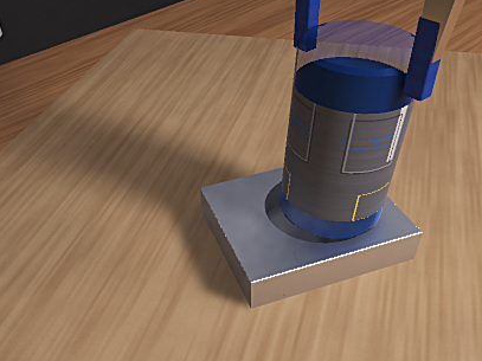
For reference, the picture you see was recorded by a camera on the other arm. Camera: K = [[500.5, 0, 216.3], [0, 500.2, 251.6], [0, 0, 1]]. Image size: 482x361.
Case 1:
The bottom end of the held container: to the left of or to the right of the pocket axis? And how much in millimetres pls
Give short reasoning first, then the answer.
Bottom at (329, 207), pocket at (319, 205)
Gap along the axis ≈ 1.5 mm
Pushed straight in, it lands at (328, 209)
Its miss has a component of 10.0 px to the right
Scale that way ≈ 1.83 px/mm
Offset = 10.0 / 1.83 = 5.5 mm
Answer: 5.5 mm right
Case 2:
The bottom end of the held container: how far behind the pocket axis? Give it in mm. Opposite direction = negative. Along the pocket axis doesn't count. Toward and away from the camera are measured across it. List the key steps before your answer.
Bottom at (329, 207), pocket at (319, 205)
Gap along the axis ≈ 1.5 mm
Pushed straight in, it lands at (328, 209)
Its miss has a component of 2.6 px toward the viewer
Scale that way ≈ 1.14 px/mm
Offset = 2.6 / 1.14 = 2.3 mm
Answer: -2.3
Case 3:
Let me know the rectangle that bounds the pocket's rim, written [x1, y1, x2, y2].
[264, 173, 375, 242]
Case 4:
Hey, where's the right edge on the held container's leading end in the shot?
(376, 213)
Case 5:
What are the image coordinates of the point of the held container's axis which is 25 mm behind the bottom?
(336, 169)
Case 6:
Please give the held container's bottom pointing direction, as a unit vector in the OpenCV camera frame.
[0.00, 0.71, 0.71]
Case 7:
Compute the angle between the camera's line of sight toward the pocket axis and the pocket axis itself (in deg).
51
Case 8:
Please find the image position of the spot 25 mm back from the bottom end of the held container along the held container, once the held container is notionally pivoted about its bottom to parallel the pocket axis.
(334, 169)
